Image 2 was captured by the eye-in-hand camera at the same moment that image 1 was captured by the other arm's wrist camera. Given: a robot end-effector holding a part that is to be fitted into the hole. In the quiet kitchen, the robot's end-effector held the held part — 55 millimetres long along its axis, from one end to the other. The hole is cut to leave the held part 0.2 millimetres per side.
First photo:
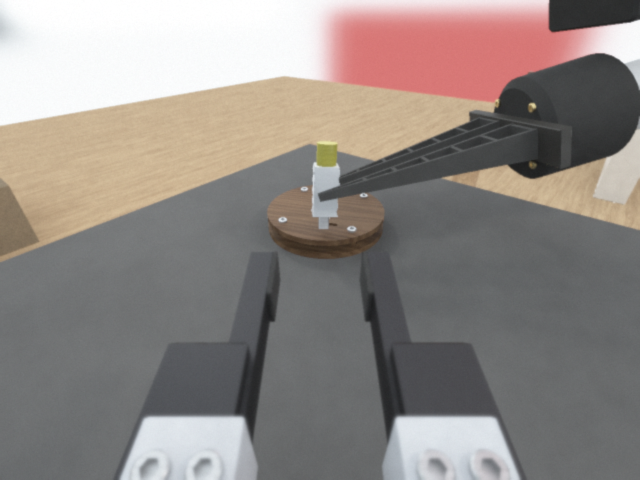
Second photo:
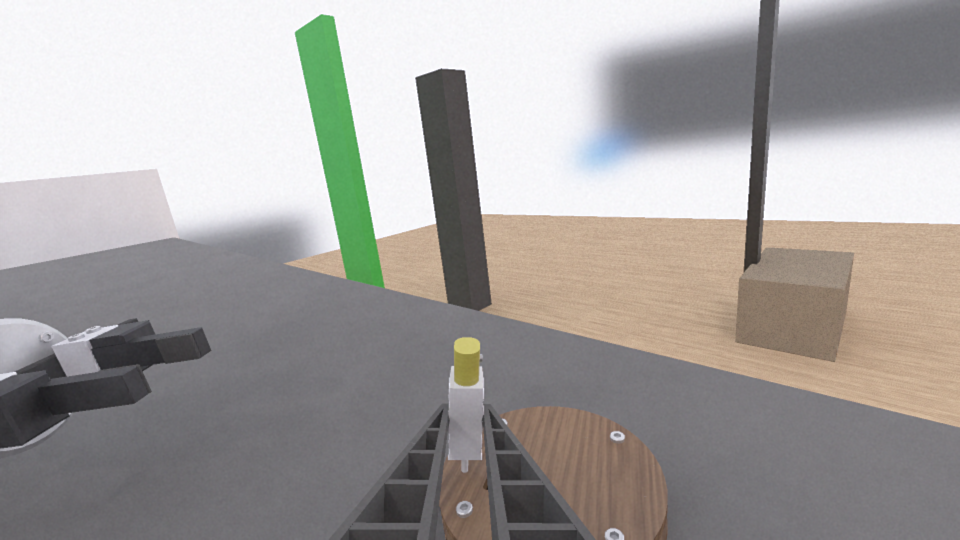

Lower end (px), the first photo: (323, 228)
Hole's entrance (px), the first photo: (332, 224)
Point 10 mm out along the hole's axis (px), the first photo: (332, 211)
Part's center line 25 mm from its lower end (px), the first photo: (325, 191)
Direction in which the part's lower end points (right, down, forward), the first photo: [-0.04, 0.90, 0.43]
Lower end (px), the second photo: (464, 466)
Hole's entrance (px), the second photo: (488, 482)
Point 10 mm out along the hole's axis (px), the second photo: (485, 461)
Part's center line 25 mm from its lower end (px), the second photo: (465, 414)
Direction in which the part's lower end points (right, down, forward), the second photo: [-0.03, 0.95, 0.32]
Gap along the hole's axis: 2.8 mm
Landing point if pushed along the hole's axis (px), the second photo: (465, 472)
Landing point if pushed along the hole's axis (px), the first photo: (323, 231)
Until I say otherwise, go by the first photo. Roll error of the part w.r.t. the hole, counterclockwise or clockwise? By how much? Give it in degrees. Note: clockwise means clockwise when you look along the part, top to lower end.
20 degrees counterclockwise
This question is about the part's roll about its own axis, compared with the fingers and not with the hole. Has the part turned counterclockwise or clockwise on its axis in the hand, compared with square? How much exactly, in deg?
0 degrees
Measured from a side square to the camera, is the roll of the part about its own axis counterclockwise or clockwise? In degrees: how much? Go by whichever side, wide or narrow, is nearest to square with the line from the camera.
Unclear from this view: probably between 6 degrees clockwise and 39 degrees counterclockwise. A closer look or another angle would help.
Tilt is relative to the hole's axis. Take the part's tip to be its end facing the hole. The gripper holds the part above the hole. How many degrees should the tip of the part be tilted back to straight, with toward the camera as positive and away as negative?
-8°
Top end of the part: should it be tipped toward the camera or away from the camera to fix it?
toward
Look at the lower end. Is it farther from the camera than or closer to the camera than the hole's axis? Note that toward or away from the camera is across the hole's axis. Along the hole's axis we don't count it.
Closer
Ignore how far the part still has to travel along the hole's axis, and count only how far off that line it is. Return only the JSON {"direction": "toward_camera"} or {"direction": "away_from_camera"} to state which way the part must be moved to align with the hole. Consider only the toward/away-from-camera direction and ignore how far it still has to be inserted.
{"direction": "away_from_camera"}
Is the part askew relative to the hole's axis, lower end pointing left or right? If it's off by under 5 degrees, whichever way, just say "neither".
neither
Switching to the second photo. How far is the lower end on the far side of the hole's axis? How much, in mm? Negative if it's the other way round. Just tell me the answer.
7.7
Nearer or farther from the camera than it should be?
farther
